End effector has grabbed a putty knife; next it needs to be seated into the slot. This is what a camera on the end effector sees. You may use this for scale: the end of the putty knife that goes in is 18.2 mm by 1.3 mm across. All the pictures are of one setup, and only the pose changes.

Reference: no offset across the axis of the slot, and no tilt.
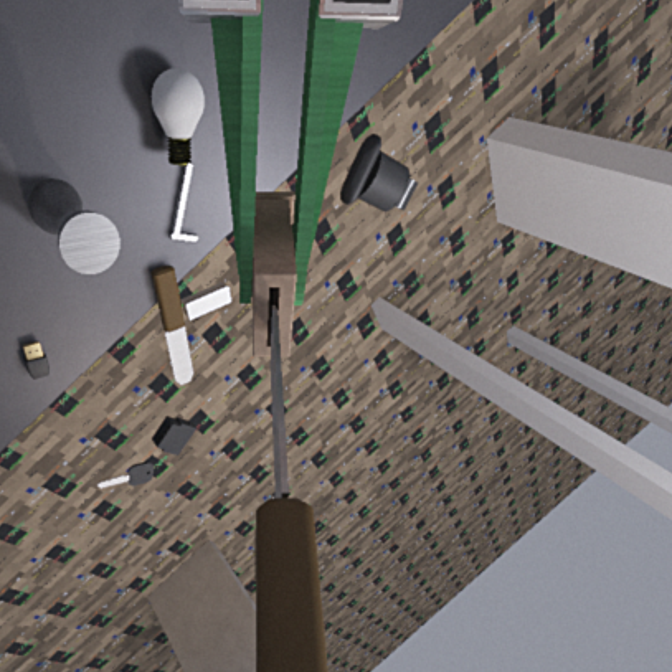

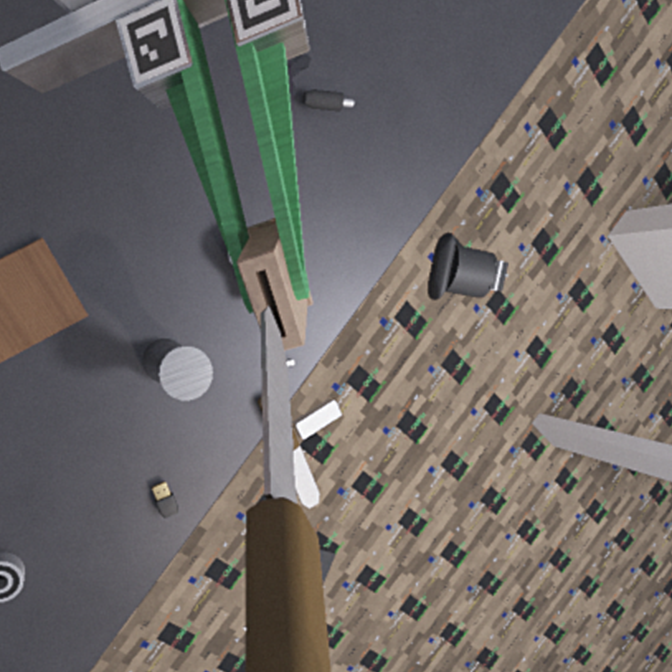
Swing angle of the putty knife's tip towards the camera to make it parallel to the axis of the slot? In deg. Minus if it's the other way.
-16
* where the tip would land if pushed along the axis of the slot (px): [274, 313]
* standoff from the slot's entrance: 5 mm

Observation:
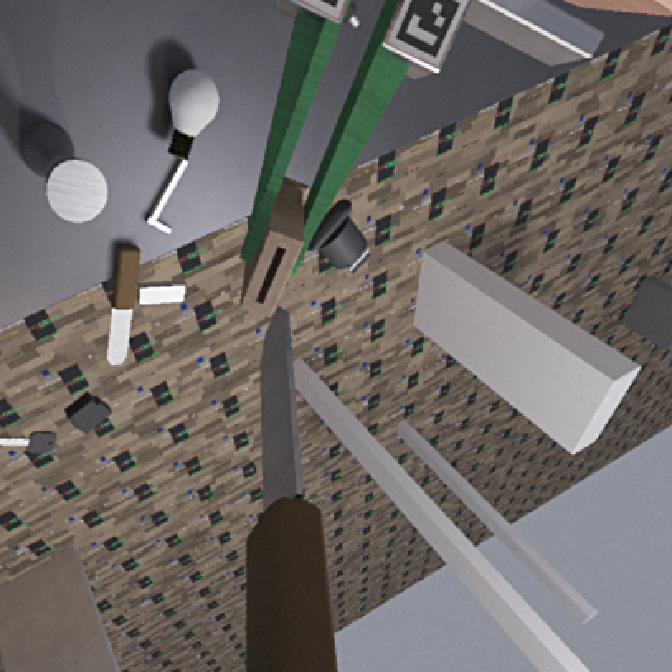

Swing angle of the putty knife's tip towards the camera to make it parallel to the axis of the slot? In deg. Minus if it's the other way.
-5
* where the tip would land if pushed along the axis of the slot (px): [275, 270]
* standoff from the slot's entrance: 26 mm

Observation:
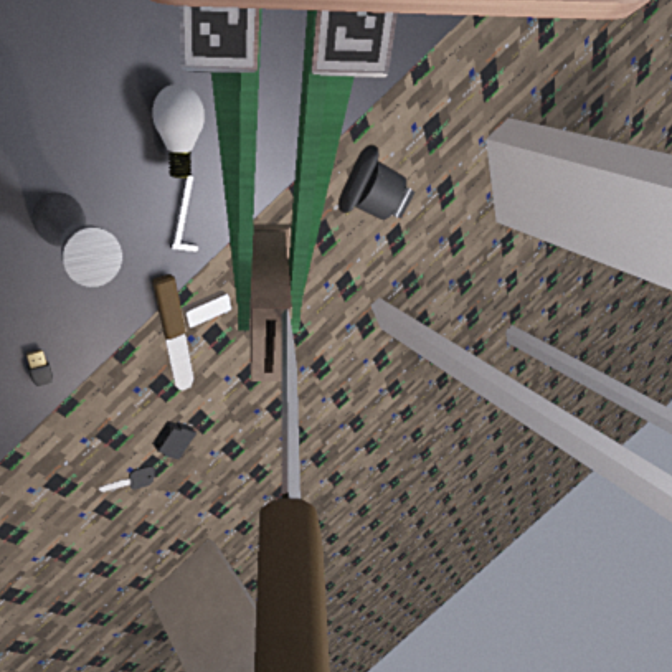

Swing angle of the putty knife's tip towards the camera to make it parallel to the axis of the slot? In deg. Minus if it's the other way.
+1
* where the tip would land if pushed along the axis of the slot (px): [289, 321]
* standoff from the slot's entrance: 1 mm
